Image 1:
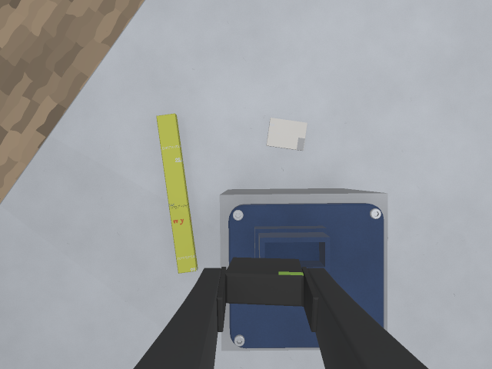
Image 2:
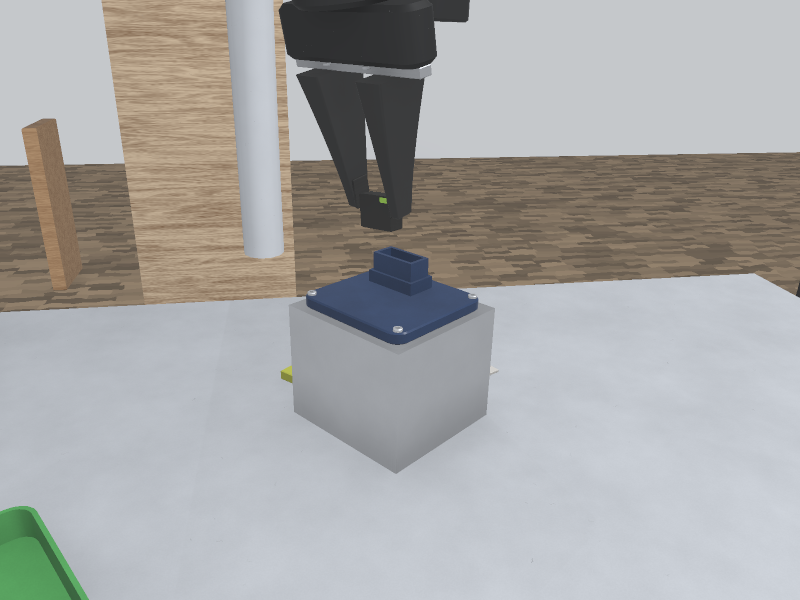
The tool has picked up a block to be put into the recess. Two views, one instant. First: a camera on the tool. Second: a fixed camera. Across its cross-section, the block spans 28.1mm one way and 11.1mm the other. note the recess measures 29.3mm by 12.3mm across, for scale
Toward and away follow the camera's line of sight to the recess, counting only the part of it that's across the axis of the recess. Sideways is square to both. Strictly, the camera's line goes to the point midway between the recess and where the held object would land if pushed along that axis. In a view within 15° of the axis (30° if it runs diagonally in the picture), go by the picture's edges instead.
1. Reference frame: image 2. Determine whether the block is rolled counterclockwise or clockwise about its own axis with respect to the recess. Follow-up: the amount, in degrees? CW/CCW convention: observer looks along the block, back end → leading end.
clockwise, 1°

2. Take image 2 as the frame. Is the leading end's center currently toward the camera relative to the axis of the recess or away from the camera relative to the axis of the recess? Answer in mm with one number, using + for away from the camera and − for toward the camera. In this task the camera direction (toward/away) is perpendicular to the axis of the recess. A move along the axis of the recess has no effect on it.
9

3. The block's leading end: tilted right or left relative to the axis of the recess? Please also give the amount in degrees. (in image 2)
right, 4°

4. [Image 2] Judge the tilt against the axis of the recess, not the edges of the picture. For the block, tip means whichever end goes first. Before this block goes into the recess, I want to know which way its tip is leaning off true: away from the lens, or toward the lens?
Toward the lens

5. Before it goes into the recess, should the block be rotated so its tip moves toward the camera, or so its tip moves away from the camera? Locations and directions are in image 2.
It should be rotated so its tip moves away from the camera.
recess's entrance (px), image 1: (295, 254)
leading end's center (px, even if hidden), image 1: (265, 270)
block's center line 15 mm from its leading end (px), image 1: (264, 282)
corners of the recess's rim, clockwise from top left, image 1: (264, 242), (325, 242), (325, 267), (265, 267)
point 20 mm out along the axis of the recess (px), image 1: (303, 267)
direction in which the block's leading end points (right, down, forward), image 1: [0.10, -0.02, 1.00]
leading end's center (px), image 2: (381, 228)
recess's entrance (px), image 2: (400, 254)
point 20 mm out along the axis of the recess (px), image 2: (401, 225)
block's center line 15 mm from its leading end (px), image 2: (380, 205)
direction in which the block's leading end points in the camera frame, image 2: [0.05, 0.94, 0.33]
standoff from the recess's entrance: 16 mm
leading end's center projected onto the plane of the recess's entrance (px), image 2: (381, 250)
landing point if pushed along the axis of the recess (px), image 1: (263, 260)
